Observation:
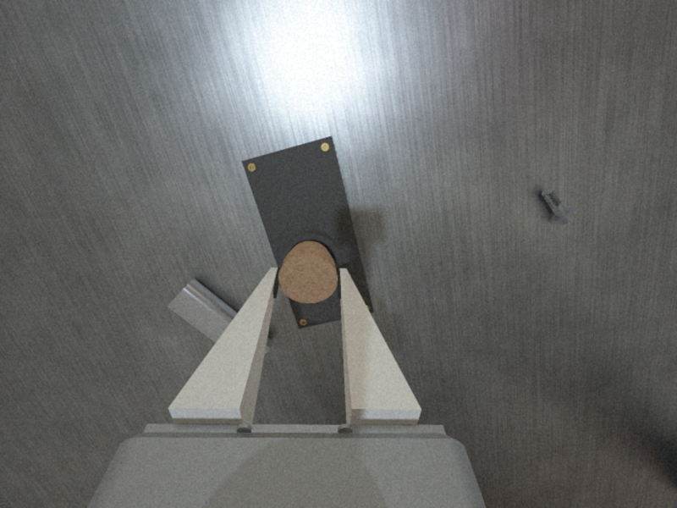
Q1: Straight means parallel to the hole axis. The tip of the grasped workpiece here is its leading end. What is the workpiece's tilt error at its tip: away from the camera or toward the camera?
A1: The tip is off by 11.5° toward the camera.
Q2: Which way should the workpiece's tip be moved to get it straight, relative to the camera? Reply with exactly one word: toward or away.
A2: away
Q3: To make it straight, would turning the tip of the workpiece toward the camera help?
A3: No
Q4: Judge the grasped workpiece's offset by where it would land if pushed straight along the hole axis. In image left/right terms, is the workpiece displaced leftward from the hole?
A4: Yes
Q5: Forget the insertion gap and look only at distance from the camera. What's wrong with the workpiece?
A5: Too close to the camera.
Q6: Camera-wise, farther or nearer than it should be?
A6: Nearer
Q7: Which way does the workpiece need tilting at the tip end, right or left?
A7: Right
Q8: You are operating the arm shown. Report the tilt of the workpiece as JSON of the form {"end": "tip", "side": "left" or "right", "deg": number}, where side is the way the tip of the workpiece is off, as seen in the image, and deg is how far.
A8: {"end": "tip", "side": "left", "deg": 4.0}
